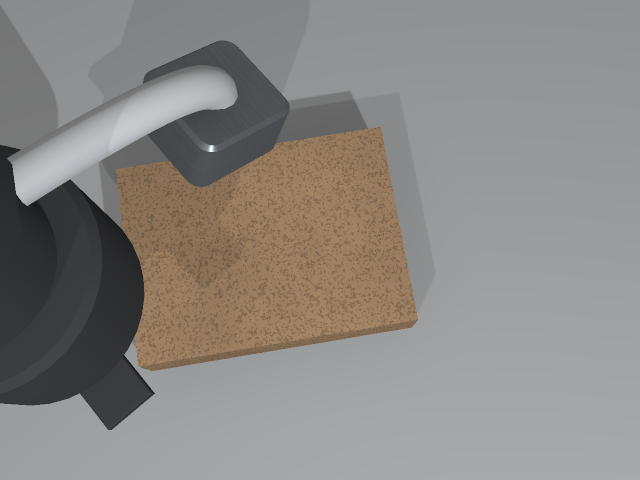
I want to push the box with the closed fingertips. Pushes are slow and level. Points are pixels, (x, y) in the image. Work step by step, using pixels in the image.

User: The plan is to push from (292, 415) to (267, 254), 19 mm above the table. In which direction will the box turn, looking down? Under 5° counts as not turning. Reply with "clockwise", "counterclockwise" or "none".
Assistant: Center of mass: (265, 249)
Looking along the push, its line passes 1 mm right of the center of mass.
That leaves almost no lever to turn it.
Answer: none
